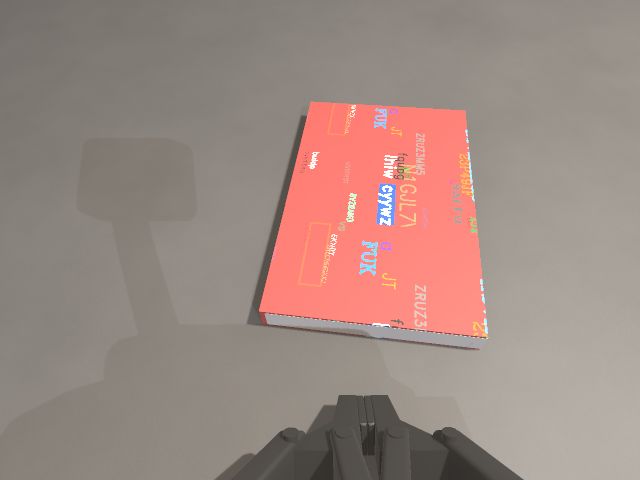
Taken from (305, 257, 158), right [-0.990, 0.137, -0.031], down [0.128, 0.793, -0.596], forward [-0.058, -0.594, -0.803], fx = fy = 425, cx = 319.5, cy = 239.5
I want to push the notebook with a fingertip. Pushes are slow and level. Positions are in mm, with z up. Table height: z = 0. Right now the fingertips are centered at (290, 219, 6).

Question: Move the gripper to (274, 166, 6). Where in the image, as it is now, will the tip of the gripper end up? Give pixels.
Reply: (375, 273)

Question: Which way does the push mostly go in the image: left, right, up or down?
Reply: up

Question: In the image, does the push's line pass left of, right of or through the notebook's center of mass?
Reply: Through it

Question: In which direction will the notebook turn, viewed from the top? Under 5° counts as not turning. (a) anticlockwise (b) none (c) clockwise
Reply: b
